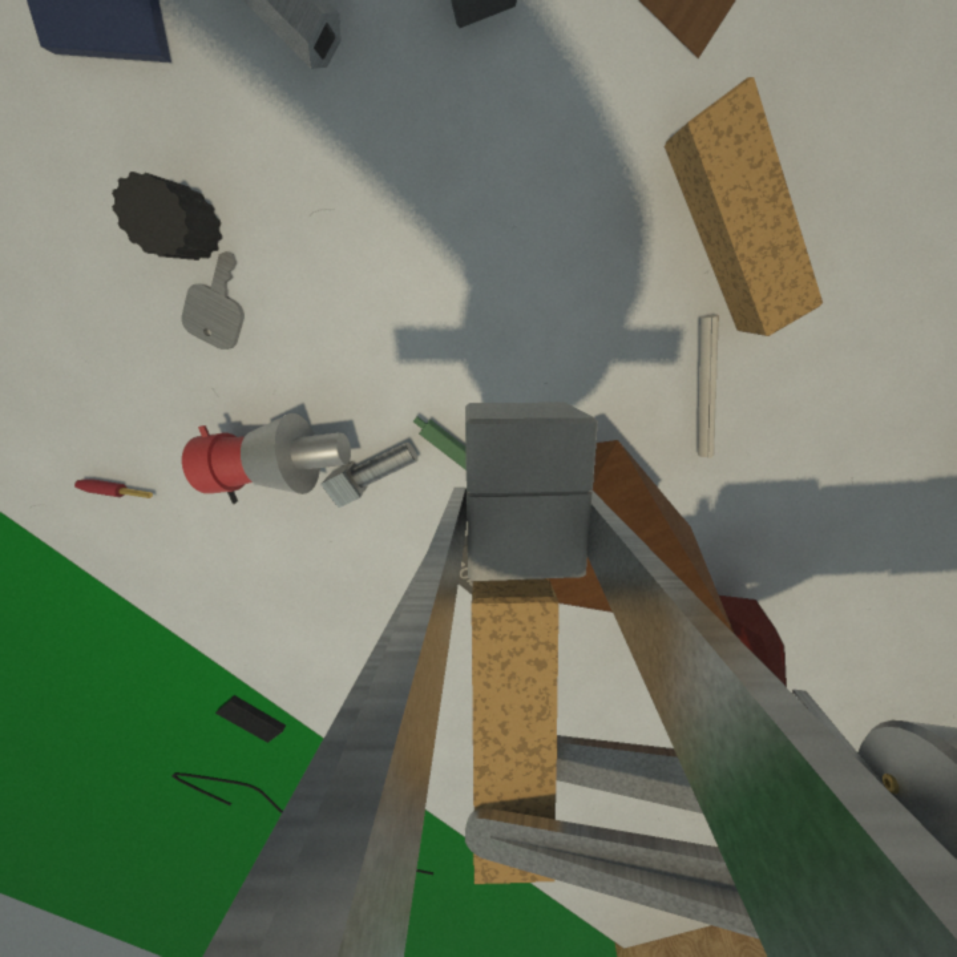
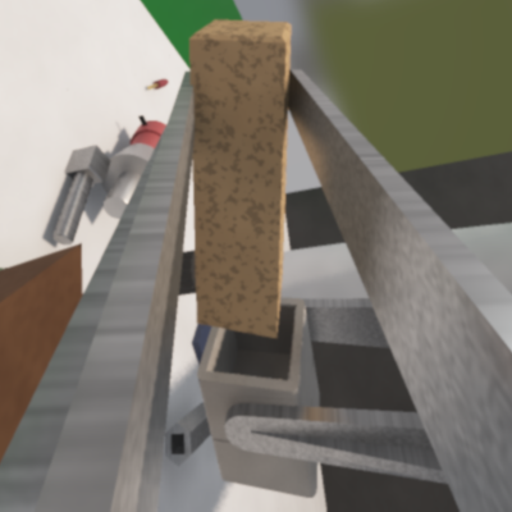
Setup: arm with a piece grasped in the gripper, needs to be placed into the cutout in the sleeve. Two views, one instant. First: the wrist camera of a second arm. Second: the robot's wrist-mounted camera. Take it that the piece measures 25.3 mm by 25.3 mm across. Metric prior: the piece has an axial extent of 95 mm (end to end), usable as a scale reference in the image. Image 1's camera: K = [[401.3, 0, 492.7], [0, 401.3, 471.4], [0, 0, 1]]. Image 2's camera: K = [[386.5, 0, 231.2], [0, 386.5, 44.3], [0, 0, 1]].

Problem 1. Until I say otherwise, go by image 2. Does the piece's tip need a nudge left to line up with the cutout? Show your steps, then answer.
Tip at (242, 299), cutout at (254, 335)
Gap along the axis ≈ 12.5 mm
Pushed straight in, it lands at (248, 329)
Its miss has a component of 4.4 px left
Scale that way ≈ 2.92 px/mm
Offset = 4.4 / 2.92 = 1.5 mm
Answer: no
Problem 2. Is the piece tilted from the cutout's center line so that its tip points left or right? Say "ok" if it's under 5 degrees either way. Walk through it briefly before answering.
Tip at (242, 299)
50 mm back along its center line: (243, 167)
If it were straight, that would be at (216, 166)
The difference has a component of 26.2 px right
At about 3.17 px/mm, that's 26.2 / 3.17 = 8.3 mm
Its back end leans asin(8.3 / 50) = 10° that way, so its tip points left
Answer: left
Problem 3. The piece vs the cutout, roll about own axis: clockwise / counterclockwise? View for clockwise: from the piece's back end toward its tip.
counterclockwise
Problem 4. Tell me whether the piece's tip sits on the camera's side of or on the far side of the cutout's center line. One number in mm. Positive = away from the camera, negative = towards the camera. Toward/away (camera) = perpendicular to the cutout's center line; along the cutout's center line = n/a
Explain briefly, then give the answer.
Image 2: tip at (242, 299), cutout at (254, 335)
Image 1: tip at (512, 582), cutout at (520, 550)
Let g be the gap along the axis, d the offset away from image 2's camera, and s the offset to the right in image 2
s ≈ -1.5 mm
In image 2 it looks 10.5 mm out along the axis: 0.68 g + 0.74 d = 10.5
In image 1 it looks 10.1 mm out along the axis: 0.88 g - 0.11 d + 0.45 s = 10.1
Solving: g = 12.6 mm, d = 2.6 mm
Answer: +2.6
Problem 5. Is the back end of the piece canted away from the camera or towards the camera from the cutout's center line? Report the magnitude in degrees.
3 degrees towards
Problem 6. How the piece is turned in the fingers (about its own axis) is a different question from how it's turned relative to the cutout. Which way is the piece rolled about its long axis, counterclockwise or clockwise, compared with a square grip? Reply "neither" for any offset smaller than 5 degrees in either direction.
clockwise
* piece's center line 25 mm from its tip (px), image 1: (512, 655)
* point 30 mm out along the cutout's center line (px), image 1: (518, 633)
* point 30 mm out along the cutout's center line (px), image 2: (239, 259)
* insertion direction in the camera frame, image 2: [0.17, 0.97, 0.19]
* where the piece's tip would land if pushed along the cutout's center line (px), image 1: (512, 546)
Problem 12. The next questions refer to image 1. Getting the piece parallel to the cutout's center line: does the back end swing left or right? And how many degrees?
1 degree left
